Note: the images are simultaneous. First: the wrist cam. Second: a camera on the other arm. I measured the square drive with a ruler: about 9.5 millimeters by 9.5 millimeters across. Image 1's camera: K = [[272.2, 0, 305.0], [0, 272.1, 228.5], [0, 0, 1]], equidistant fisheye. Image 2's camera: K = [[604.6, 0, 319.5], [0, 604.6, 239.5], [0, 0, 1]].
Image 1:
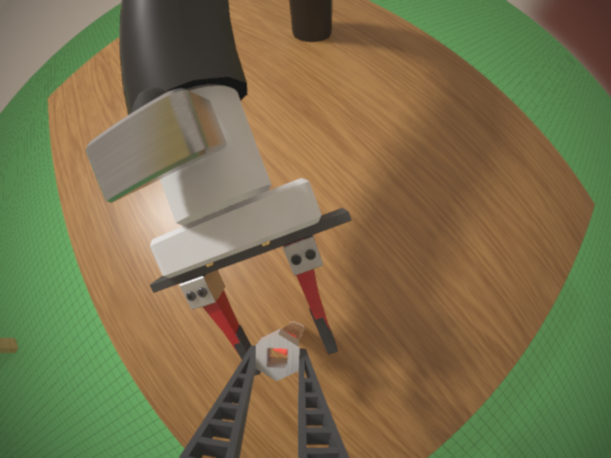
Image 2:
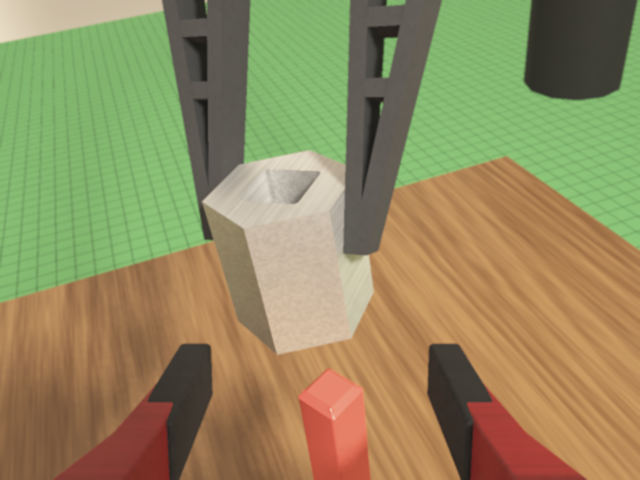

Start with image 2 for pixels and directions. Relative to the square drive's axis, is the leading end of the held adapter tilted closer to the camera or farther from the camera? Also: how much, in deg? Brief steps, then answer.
If it were straight, the held adapter would be seen about 48° from end-on
It's seen about 51° from end-on
Its tail end leans 51 - 48 = 3° farther from the camera, so its leading end points closer to the camera
Final answer: 3 degrees closer

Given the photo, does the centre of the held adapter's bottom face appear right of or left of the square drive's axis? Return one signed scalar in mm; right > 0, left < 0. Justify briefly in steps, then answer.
Leading end at (306, 307), square drive at (329, 388)
Gap along the axis ≈ 23.6 mm
Pushed straight on, it lands at (320, 397)
Its miss has a component of 10.9 px left
Scale that way ≈ 5.11 px/mm
Offset = 10.9 / 5.11 = 2.1 mm
Final answer: -2.1

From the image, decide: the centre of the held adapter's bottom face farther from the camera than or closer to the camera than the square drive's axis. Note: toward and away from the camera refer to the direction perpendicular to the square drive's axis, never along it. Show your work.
Leading end at (306, 307), square drive at (329, 388)
Gap along the axis ≈ 23.6 mm
Pushed straight on, it lands at (320, 397)
Its miss has a component of 7.4 px closer to the camera
Scale that way ≈ 4.04 px/mm
Offset = 7.4 / 4.04 = 1.8 mm
Final answer: closer

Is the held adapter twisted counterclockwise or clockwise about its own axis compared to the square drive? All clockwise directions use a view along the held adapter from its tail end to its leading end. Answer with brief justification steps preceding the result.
Across its leading end, its midline runs from (253, 300) to (363, 315)
Matched to the square drive, that would run from (265, 288) to (352, 329)
So it's rolled about 20° counterclockwise
Final answer: counterclockwise

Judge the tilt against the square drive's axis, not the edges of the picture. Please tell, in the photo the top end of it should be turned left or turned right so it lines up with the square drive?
right
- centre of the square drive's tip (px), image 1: (282, 347)
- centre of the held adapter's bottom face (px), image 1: (279, 348)
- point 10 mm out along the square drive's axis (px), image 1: (280, 349)
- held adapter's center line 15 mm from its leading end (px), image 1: (278, 354)
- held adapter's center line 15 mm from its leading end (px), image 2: (290, 234)
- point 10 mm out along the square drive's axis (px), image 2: (325, 352)
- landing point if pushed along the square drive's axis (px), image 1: (284, 343)

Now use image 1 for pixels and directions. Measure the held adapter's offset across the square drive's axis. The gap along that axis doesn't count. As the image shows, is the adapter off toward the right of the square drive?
Yes

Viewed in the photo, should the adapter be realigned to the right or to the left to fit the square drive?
Left
